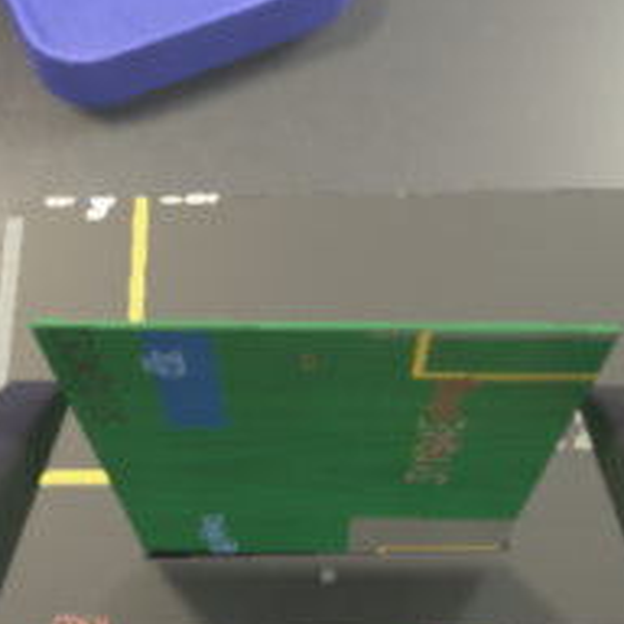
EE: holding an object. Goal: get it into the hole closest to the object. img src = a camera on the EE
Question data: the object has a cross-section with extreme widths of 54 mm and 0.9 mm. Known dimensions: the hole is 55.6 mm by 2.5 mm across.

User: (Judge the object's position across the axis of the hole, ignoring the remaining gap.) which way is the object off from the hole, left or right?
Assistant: left

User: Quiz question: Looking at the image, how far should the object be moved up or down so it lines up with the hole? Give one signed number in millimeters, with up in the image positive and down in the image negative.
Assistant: +1 mm

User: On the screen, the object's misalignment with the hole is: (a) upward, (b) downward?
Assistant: (b) downward

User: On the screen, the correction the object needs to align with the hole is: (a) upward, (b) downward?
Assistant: (a) upward

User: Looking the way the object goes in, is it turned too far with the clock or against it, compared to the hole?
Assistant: With it
